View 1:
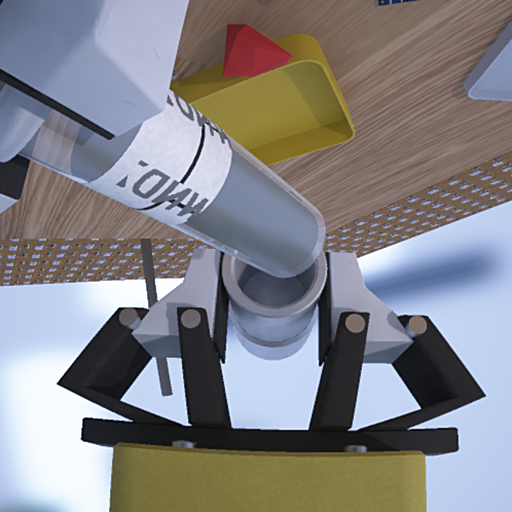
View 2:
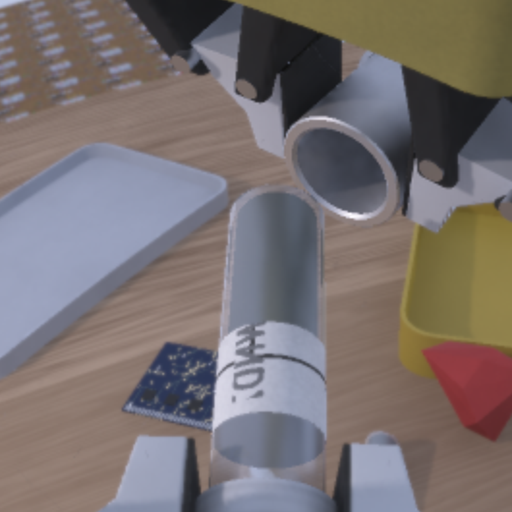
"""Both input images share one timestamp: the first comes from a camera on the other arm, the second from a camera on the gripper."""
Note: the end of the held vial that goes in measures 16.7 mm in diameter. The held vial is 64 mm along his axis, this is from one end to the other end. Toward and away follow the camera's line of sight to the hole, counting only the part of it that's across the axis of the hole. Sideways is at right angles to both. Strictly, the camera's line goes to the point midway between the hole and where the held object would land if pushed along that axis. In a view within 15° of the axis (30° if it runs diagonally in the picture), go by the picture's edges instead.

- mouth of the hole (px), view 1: [274, 266]
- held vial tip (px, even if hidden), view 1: [291, 240]
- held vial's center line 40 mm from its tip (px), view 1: [147, 148]
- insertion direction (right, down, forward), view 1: [-0.02, 0.26, 0.96]
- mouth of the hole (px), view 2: [339, 174]
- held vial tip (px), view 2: [277, 214]
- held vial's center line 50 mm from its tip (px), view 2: [268, 458]
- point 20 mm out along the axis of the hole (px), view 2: [279, 237]
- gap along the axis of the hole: 15.6 mm
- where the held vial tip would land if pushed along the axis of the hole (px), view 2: [323, 167]
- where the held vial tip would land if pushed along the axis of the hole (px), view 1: [288, 266]
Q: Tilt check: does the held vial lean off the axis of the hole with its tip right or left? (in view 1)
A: right
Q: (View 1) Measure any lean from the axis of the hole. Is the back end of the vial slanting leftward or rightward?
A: It slants leftward.
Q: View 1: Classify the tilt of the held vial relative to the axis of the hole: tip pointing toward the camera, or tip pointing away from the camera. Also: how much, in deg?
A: away, 3.9 degrees
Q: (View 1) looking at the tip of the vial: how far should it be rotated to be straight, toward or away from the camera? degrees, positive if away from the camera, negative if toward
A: -3.9°
